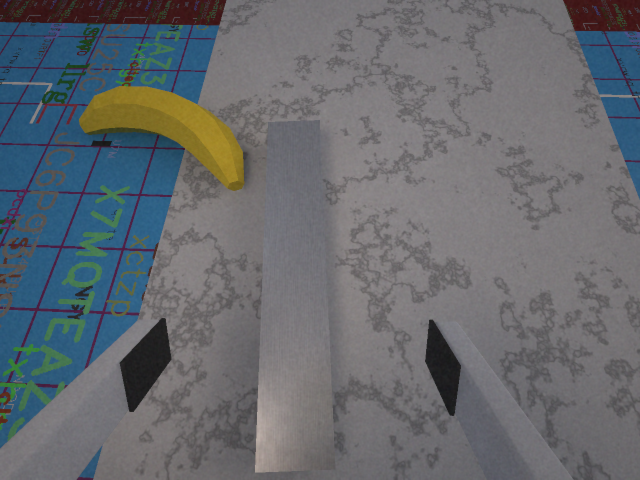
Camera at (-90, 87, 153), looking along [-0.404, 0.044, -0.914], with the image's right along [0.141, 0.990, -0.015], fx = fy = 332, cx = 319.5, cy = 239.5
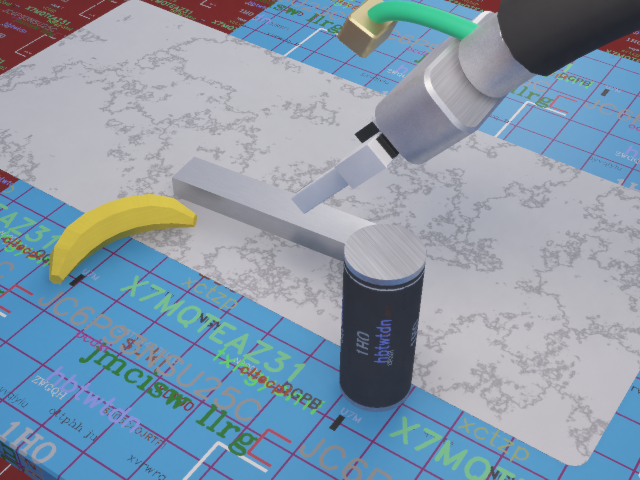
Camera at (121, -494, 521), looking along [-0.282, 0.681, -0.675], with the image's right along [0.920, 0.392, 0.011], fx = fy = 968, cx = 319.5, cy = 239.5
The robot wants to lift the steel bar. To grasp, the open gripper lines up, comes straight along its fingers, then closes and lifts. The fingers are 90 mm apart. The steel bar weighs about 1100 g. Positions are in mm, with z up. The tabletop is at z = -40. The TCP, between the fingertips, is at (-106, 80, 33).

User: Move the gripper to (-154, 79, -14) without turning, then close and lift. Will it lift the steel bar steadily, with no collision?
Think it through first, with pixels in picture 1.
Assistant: Open fingertips: (208, 260) and (376, 260)
Their height above the table: 26 mm
Way in: clear.
The fingers overlap it by 1 mm from their tips.
They meet a corner or a slope.
That's too steep for friction to hold.
Answer: No

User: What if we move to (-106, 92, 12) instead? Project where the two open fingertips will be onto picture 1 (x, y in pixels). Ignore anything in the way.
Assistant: (222, 341) and (442, 342)

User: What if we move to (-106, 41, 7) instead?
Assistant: (103, 360) and (319, 362)

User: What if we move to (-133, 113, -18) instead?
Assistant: (277, 291) and (449, 291)

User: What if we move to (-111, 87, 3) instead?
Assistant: (215, 335) and (420, 337)
